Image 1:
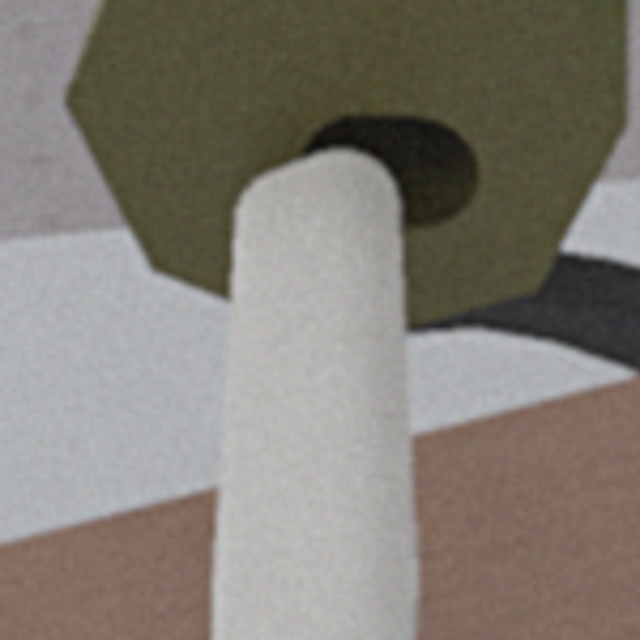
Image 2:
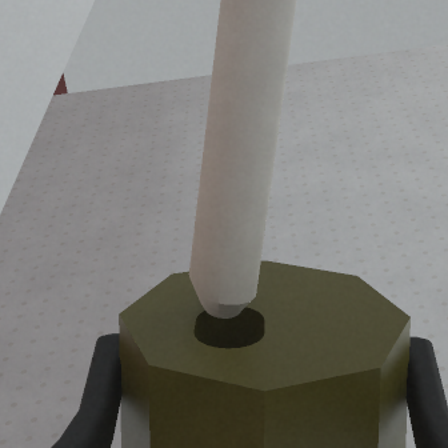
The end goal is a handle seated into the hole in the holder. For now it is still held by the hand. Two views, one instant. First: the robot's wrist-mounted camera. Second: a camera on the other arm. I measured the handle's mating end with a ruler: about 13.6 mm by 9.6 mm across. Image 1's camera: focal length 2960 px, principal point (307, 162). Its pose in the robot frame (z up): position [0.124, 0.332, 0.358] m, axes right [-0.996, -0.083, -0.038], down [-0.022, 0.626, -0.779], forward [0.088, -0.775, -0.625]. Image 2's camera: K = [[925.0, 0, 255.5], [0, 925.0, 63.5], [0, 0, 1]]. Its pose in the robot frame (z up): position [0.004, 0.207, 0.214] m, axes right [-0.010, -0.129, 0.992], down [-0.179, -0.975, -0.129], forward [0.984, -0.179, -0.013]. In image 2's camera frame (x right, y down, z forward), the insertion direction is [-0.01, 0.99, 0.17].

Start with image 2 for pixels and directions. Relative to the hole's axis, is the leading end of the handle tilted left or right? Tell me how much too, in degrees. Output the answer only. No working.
left, 6.4 degrees

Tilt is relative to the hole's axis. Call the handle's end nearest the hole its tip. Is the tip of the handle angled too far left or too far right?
Too far left

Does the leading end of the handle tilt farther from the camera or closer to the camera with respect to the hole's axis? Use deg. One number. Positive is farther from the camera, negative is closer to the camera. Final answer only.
5.6

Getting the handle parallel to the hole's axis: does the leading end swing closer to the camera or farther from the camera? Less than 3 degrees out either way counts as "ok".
closer

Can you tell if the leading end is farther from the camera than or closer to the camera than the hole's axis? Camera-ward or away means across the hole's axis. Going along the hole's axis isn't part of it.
farther

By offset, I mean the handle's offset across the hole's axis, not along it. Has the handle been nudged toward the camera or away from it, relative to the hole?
Away from it

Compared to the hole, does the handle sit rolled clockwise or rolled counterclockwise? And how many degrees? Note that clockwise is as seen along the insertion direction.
counterclockwise, 23.0 degrees

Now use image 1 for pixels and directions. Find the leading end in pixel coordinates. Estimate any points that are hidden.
(317, 192)

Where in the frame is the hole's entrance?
(389, 171)

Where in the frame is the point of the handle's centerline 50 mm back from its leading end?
(315, 501)

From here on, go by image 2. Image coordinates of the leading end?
(219, 305)

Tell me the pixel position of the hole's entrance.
(229, 325)

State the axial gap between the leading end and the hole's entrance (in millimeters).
0.7 mm

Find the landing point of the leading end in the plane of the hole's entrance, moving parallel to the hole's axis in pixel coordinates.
(219, 309)

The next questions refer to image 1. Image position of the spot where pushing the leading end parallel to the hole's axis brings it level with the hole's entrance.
(318, 187)

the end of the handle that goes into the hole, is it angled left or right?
left

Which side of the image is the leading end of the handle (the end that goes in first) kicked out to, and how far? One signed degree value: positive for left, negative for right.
4.3°
